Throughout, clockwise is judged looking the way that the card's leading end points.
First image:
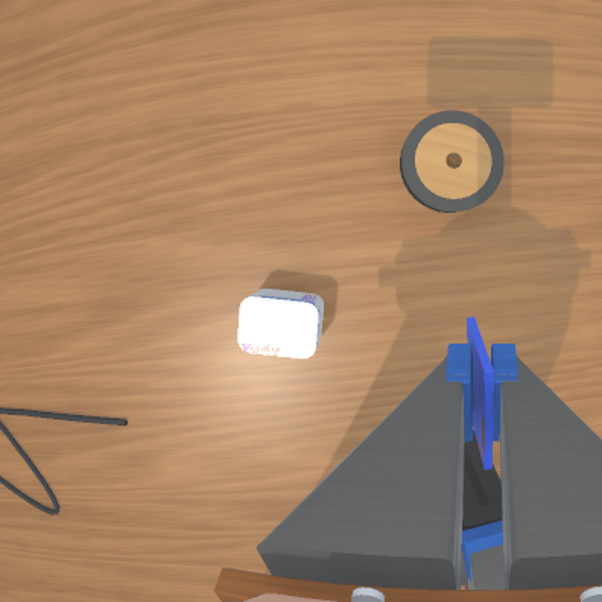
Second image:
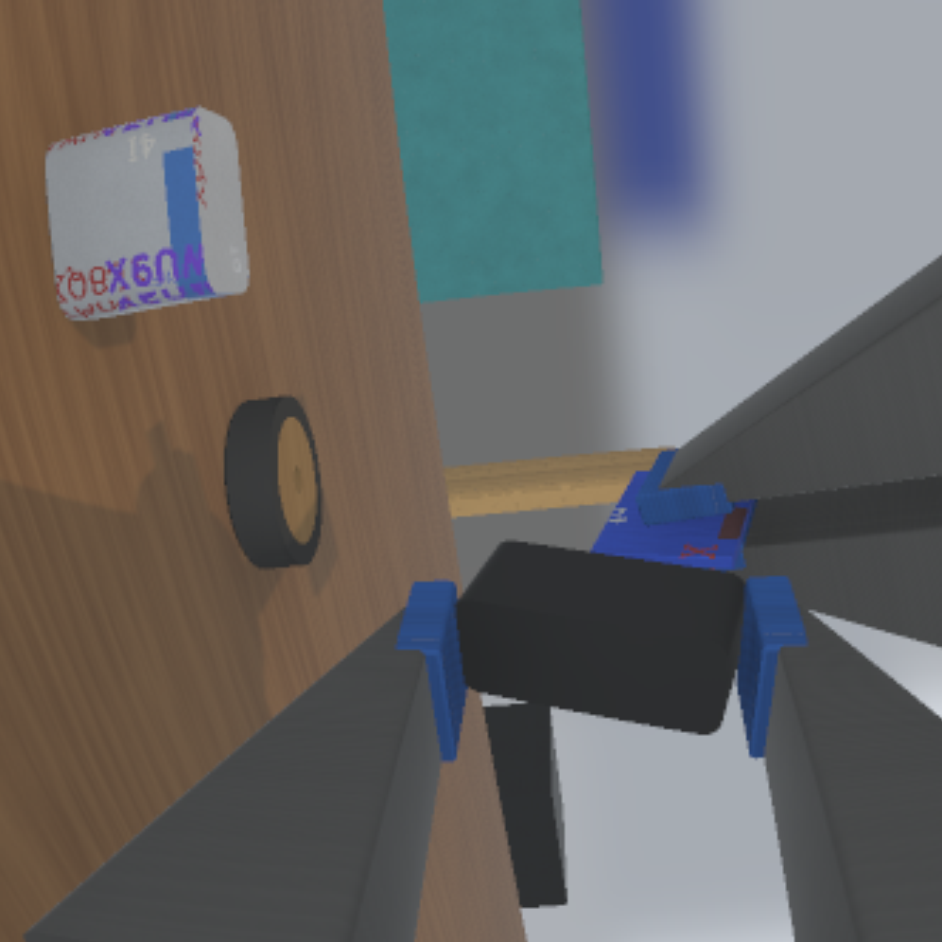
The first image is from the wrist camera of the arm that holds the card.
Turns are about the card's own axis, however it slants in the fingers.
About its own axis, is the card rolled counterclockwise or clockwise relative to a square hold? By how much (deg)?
10.7 deg counterclockwise
